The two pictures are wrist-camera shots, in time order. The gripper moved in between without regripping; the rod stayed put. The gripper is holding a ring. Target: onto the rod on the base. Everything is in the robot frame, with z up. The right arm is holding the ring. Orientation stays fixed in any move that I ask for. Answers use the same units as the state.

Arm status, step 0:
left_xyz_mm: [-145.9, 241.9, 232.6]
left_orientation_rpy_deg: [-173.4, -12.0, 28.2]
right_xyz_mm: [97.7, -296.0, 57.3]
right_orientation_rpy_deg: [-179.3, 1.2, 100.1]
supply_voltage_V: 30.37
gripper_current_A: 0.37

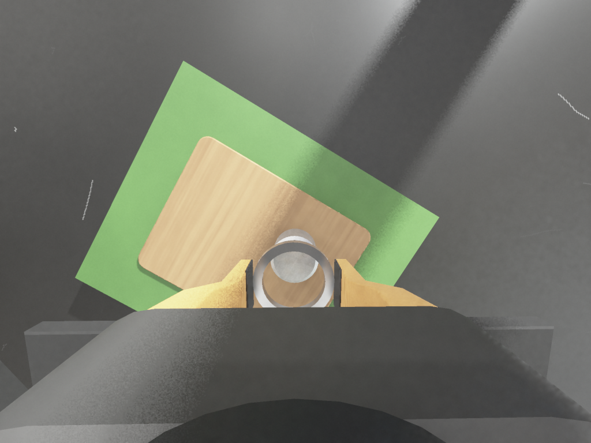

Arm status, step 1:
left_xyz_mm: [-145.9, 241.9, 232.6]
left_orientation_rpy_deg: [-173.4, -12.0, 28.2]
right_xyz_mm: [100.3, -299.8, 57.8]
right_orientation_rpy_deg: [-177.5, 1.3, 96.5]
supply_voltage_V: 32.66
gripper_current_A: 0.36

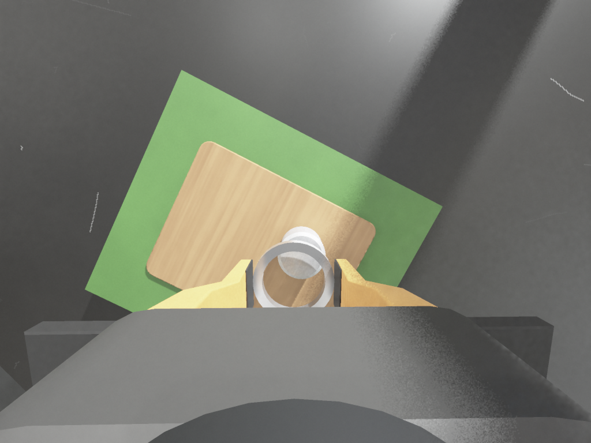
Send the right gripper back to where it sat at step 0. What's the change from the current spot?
[-2.6, 3.8, -0.5]

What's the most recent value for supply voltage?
32.66 V

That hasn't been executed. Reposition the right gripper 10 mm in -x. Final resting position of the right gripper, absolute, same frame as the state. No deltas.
[90.3, -299.8, 57.8]
